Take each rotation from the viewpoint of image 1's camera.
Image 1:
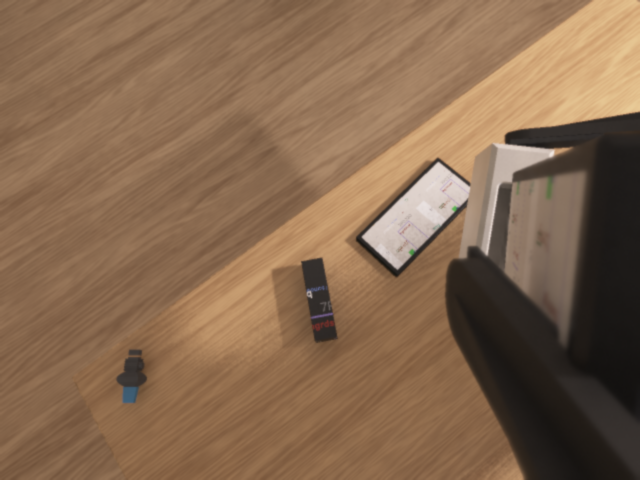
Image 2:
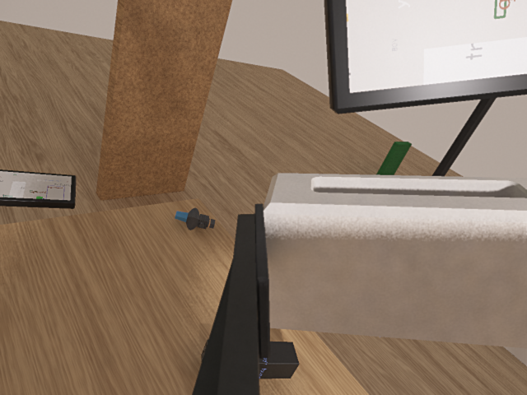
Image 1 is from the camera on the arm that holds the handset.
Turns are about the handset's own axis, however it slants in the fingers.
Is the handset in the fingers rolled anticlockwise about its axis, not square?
no
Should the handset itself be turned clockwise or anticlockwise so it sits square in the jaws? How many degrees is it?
anticlockwise, 5°
